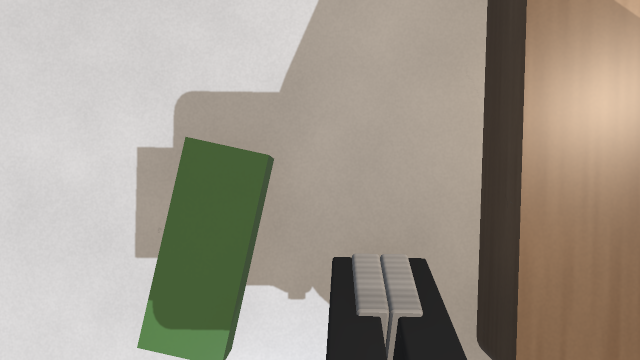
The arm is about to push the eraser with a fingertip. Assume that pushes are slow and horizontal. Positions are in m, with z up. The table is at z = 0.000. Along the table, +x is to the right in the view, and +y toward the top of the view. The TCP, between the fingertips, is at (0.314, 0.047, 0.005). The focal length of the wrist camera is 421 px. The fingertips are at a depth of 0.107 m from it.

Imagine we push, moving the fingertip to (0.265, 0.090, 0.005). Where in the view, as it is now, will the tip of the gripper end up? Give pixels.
(187, 112)

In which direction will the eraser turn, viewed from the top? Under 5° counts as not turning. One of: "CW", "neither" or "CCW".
CCW
